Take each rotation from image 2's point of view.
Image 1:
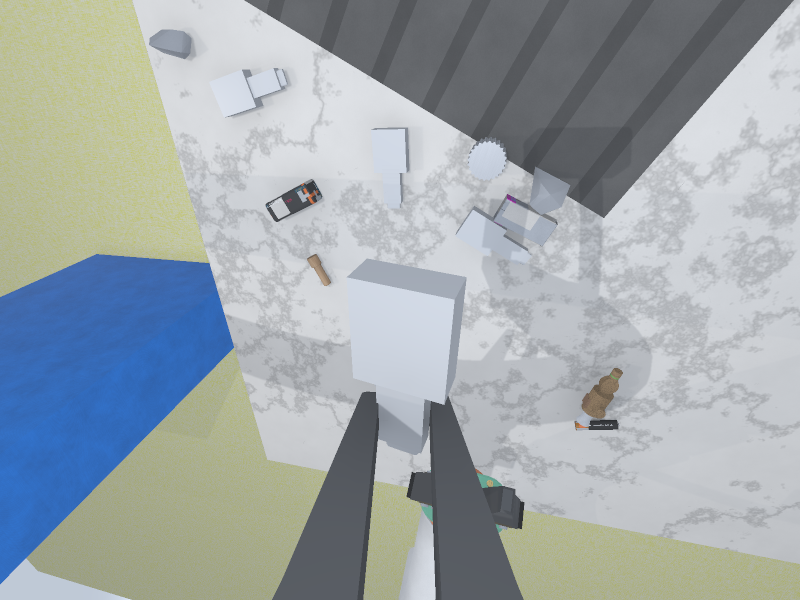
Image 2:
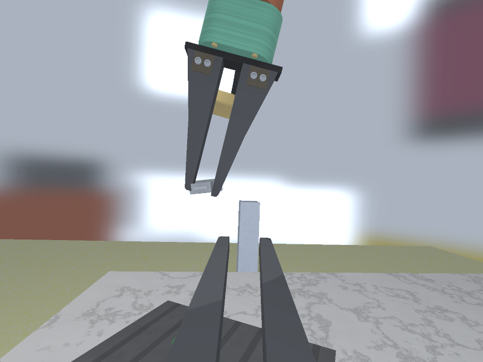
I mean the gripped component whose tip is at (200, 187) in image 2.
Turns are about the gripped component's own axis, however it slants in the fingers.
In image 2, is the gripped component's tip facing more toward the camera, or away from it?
toward
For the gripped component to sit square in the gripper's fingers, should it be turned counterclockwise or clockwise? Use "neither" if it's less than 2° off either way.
clockwise
